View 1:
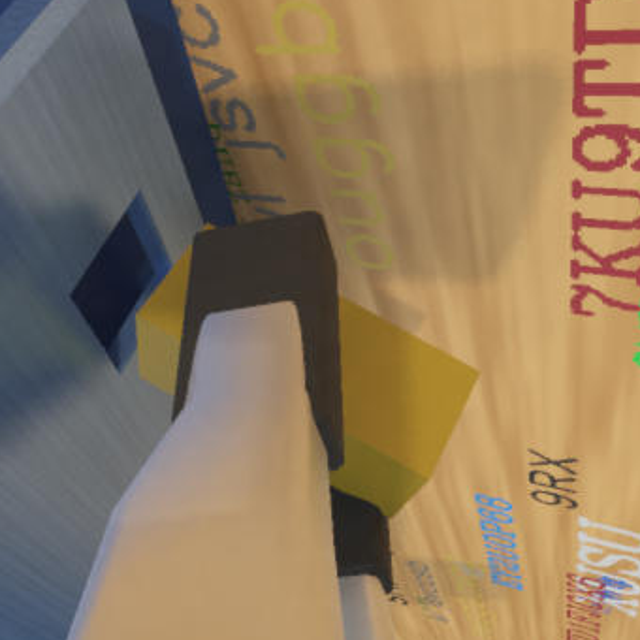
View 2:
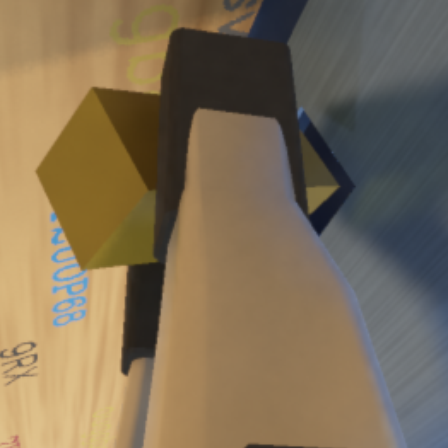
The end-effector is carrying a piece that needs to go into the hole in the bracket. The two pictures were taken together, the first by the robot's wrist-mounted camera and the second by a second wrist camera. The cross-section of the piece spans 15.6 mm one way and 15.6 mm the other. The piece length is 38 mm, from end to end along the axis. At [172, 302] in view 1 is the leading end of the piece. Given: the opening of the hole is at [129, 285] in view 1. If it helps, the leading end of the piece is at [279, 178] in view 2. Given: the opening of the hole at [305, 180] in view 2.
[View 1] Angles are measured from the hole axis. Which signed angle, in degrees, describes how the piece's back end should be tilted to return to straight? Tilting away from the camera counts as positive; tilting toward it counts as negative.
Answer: -12°

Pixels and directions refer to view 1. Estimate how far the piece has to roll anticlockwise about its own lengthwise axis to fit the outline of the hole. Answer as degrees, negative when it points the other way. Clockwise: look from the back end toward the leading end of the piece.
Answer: 2

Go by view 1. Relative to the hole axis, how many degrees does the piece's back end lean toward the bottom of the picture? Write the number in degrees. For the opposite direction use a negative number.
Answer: 14

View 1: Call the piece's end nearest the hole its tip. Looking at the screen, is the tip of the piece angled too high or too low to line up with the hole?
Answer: Too high

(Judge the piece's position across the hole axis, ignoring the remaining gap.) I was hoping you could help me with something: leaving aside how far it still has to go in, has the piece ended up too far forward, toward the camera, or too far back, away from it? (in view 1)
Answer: back

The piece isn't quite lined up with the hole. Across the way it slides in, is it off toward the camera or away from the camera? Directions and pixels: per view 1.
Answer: away
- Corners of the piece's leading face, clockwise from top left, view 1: [207, 222], [201, 292], [139, 376], [135, 315]
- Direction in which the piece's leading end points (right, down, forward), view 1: [-0.87, -0.49, 0.07]
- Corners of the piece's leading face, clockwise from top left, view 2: [285, 108], [339, 186], [273, 247], [227, 172]
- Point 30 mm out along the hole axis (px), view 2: [137, 207]
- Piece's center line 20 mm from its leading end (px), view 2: [190, 179]
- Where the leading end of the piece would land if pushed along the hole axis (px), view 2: [308, 174]
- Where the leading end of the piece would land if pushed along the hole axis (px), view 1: [133, 292]

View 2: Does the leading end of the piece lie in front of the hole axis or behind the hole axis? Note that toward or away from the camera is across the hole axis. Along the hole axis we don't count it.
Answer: In front

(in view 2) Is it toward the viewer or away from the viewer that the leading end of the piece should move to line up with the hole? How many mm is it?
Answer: Away, 1.1 mm
